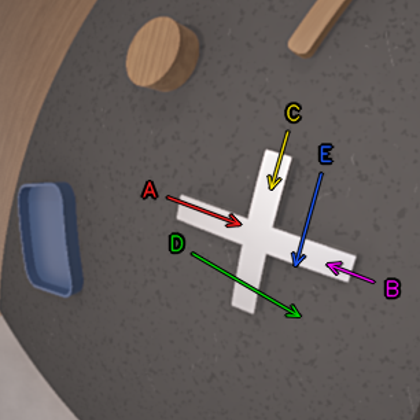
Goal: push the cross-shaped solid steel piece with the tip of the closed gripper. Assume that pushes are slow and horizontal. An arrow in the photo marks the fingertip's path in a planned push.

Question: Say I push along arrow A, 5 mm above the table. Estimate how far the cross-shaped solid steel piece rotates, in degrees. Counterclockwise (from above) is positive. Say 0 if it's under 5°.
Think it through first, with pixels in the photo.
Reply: The push goes from (167, 197) to (239, 224).
In the photo, it goes mostly right.
The center of mass is at (259, 234).
The push's line passes through the center of mass.
Pushing right, through the center of mass, slides it with almost no turn.
Answer: 0
